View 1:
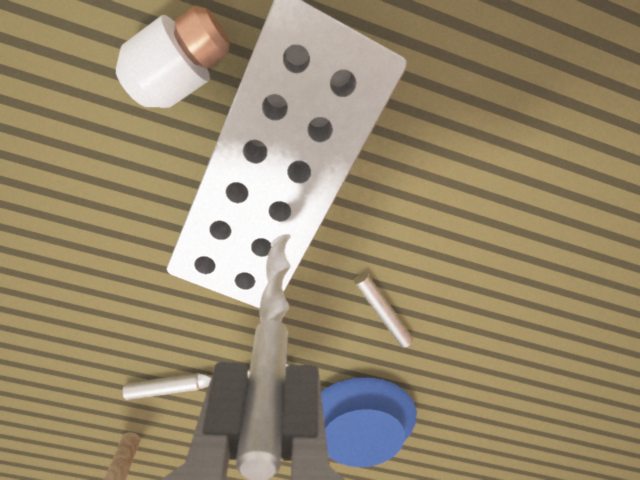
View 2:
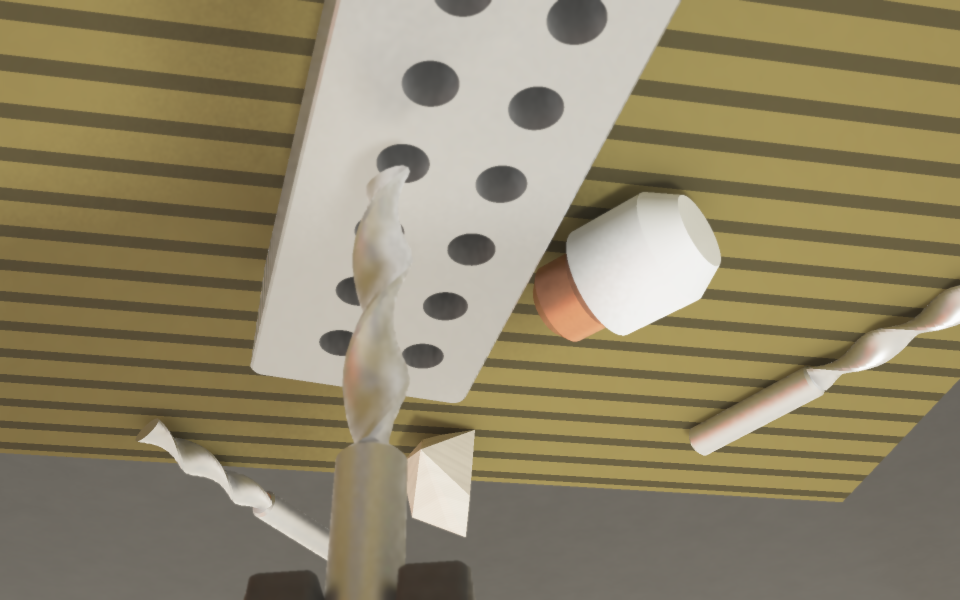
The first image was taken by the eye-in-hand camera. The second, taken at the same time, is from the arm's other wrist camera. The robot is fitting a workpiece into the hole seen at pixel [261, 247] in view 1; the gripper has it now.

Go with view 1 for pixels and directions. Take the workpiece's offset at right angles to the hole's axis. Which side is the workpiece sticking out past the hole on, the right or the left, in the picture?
right

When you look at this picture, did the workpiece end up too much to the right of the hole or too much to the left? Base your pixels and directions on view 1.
right

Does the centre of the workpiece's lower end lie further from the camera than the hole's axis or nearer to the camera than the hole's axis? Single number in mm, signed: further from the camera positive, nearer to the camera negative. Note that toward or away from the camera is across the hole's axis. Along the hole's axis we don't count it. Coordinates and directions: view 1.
-10.3

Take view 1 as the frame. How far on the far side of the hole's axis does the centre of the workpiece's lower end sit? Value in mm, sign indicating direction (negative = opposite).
-10.3

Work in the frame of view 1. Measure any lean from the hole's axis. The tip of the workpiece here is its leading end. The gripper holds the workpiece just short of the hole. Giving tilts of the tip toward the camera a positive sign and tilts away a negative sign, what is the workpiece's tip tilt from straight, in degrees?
+2.3°

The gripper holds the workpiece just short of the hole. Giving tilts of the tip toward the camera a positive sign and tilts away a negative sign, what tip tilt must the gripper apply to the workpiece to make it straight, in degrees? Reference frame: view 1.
-2.3°
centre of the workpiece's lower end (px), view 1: (281, 239)
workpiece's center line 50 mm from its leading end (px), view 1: (272, 328)
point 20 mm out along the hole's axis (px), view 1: (256, 273)
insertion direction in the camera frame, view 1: [-0.03, -0.46, 0.89]
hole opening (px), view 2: (430, 84)
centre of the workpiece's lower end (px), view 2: (387, 181)
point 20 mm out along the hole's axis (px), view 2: (430, 173)
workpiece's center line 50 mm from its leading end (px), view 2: (372, 451)
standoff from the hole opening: 10.9 mm
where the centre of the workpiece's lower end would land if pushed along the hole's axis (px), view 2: (389, 134)
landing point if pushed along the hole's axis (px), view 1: (282, 227)
